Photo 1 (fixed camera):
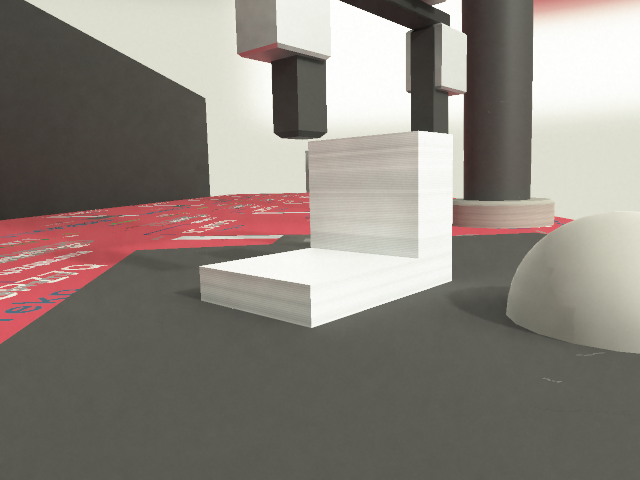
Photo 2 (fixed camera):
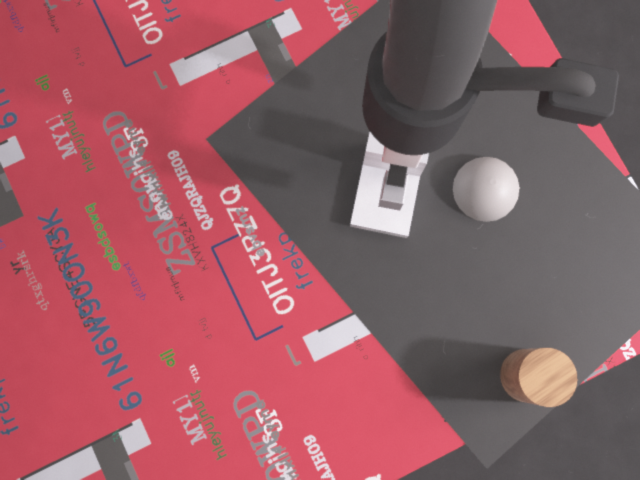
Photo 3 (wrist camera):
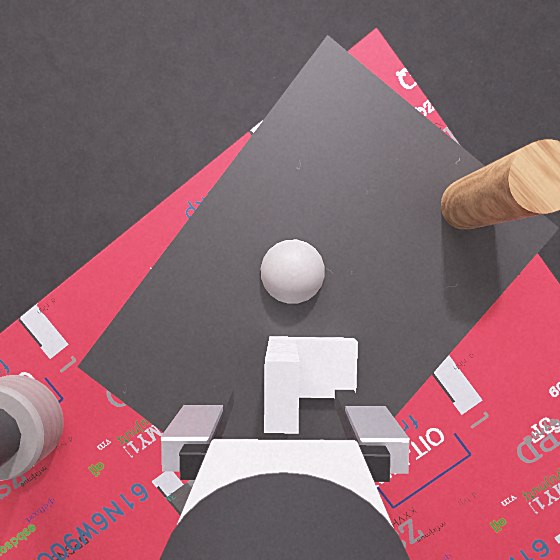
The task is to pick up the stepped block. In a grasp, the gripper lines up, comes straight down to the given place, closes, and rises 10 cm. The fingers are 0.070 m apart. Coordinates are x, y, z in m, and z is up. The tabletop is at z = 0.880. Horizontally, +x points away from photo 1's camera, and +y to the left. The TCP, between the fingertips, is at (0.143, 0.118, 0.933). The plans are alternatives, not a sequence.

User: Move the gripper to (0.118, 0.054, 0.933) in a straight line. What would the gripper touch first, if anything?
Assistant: Nothing

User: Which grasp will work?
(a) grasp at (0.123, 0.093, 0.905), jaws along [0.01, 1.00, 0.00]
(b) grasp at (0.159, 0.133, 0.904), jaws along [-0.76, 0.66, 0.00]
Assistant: (b)

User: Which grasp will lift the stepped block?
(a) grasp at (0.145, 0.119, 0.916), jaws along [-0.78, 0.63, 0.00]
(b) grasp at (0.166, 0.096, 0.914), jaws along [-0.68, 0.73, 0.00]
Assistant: (a)

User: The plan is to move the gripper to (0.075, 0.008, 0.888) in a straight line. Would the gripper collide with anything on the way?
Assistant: Yes

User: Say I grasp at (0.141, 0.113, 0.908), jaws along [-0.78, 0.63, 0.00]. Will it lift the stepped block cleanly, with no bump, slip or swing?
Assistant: Yes

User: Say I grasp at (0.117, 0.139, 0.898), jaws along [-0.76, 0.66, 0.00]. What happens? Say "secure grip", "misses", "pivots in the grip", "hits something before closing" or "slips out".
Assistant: hits something before closing

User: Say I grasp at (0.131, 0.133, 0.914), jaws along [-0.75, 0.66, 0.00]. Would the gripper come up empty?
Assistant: No.

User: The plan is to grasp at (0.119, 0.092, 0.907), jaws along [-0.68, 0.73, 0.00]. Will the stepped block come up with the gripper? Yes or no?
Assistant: No

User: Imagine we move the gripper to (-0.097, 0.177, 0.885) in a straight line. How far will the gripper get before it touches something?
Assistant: About 0.025 m

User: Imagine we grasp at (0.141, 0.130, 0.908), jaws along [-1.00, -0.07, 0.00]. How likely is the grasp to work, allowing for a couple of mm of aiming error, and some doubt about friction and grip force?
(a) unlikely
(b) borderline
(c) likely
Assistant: c
